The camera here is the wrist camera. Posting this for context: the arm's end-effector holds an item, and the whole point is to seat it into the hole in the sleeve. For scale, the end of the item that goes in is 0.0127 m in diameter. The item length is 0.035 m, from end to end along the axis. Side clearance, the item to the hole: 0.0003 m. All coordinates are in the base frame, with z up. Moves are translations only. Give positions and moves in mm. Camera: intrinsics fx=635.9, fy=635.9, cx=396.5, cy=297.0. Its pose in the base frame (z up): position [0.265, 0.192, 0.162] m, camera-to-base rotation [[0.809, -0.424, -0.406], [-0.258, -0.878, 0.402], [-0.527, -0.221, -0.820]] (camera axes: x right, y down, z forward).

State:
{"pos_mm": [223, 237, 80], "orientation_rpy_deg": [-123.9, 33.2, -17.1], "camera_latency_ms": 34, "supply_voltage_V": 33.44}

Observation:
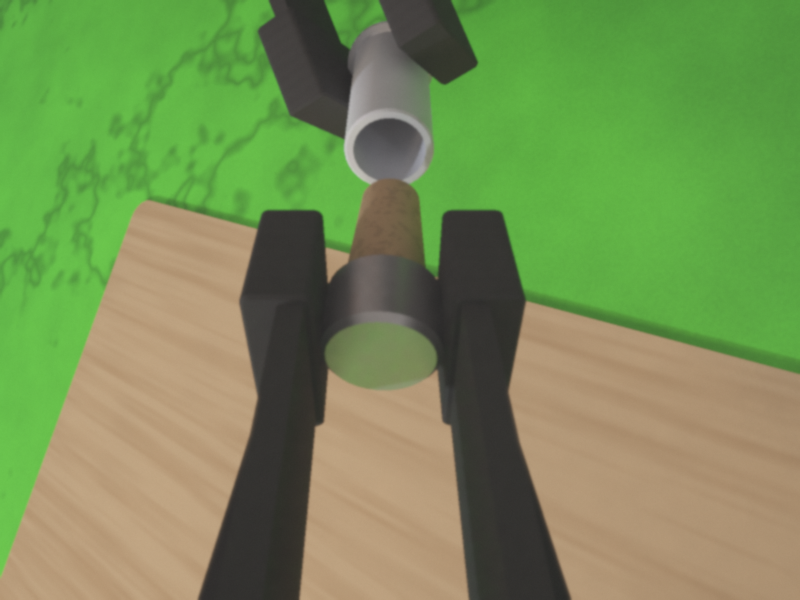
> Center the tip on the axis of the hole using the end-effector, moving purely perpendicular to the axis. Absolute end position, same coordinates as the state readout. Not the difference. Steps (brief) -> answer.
Now at [223, 237, 80]
Move by [3, 2, 4]
x: 223 + 3 = 226
y: 237 + 2 = 239
z: 80 + 4 = 84
Final answer: [226, 239, 84]
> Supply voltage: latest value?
33.44 V
